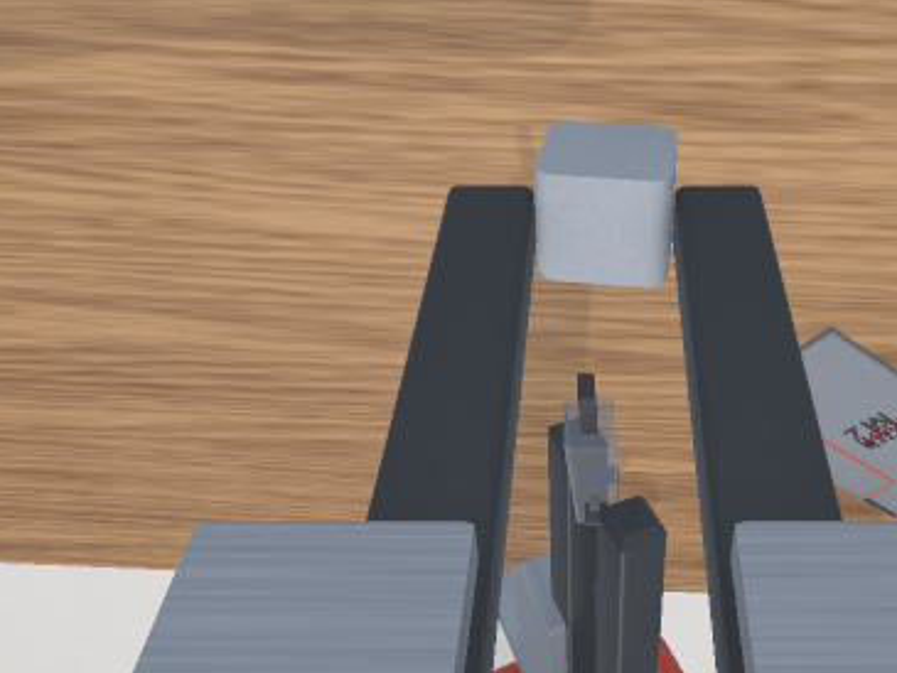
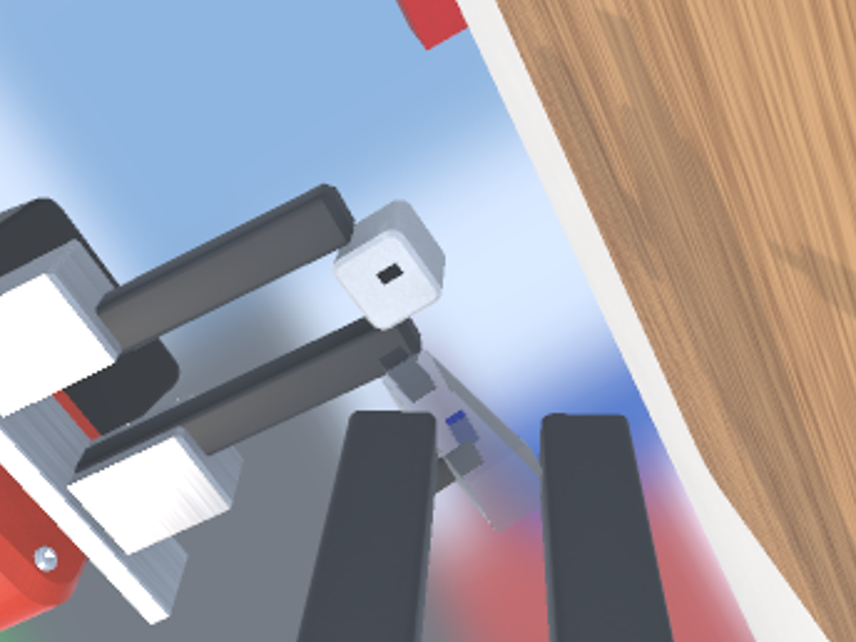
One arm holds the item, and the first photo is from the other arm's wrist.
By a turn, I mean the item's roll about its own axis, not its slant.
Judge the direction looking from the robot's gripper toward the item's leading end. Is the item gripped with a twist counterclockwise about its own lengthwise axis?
yes
